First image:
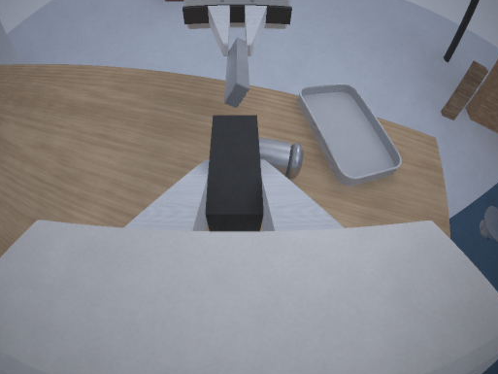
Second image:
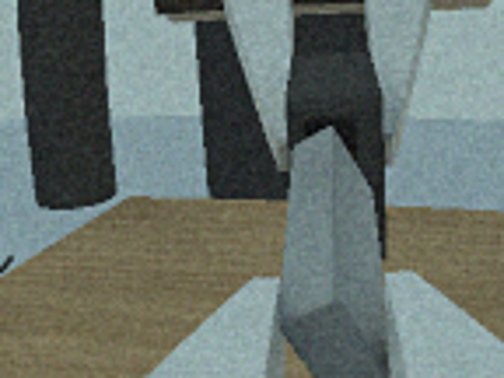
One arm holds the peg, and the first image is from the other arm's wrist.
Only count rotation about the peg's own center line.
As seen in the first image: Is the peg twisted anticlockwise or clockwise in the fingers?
clockwise
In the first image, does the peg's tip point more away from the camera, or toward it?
toward
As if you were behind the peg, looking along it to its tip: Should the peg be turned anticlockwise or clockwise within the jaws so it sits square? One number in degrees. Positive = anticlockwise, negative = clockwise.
-28
